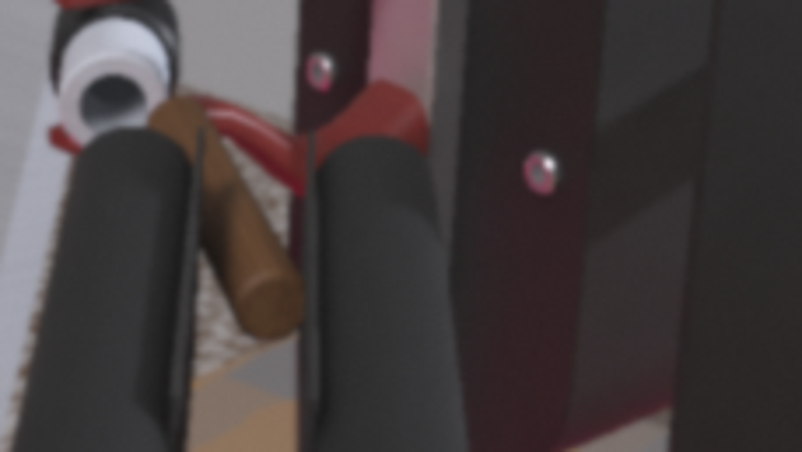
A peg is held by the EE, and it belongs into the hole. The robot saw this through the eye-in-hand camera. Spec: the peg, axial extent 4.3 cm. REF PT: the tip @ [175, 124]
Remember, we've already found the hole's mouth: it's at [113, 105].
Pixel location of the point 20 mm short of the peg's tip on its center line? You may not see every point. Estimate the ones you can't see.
[216, 200]

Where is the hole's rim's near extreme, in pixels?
[113, 73]

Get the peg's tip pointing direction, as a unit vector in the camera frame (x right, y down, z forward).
[-0.31, -0.22, 0.93]

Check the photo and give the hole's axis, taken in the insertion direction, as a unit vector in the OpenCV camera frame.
[-0.14, -0.23, 0.96]

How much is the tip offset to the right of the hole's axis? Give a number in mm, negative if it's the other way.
6

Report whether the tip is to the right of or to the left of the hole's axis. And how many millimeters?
6 mm right

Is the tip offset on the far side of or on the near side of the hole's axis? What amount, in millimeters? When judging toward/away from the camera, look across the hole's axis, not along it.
0 mm

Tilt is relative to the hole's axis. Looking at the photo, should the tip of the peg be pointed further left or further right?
It should be pointed further right.

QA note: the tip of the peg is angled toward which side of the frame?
Left
